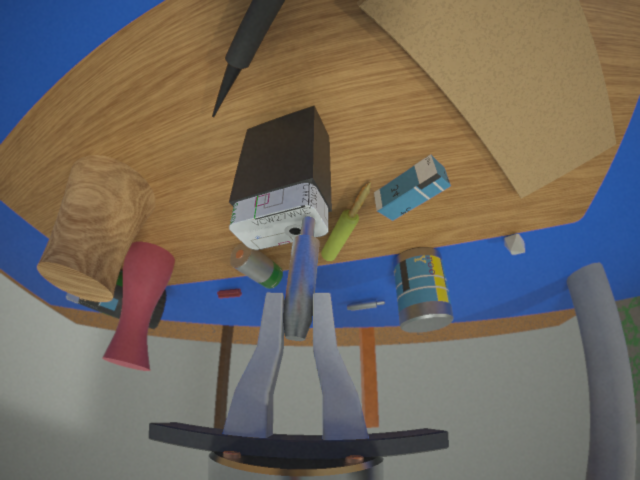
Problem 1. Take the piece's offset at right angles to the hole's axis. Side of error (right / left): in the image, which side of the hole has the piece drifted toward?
Right
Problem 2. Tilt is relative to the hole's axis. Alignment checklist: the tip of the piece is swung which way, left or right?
right
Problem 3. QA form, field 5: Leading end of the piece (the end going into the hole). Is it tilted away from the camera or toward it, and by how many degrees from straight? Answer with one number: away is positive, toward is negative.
-2°
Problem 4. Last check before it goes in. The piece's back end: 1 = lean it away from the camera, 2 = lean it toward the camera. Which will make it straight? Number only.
2
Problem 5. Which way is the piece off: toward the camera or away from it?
Toward the camera, 12 mm.
